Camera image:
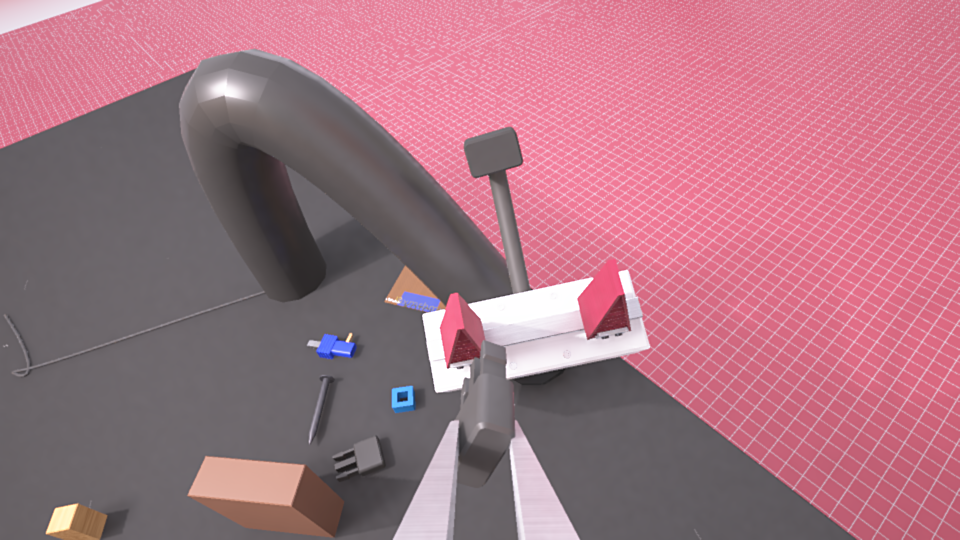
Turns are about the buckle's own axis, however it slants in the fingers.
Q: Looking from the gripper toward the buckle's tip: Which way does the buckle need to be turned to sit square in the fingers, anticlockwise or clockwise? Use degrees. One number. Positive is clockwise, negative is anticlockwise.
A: -23

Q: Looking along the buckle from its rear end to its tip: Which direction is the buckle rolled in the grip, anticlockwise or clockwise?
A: Clockwise

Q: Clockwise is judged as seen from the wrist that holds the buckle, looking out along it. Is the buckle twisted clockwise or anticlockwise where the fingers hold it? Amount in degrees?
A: Clockwise, 23°
